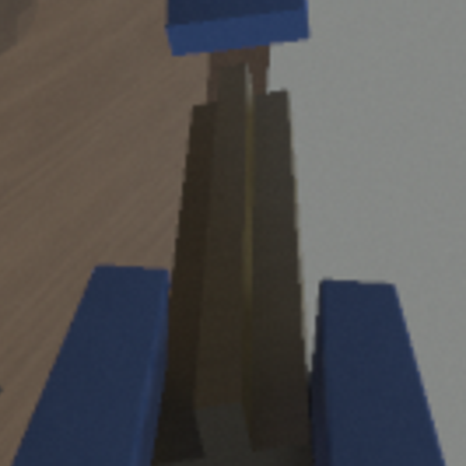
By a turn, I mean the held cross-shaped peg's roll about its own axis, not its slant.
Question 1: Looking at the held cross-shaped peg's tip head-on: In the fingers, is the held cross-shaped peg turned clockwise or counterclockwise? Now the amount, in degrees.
Clockwise, 14°
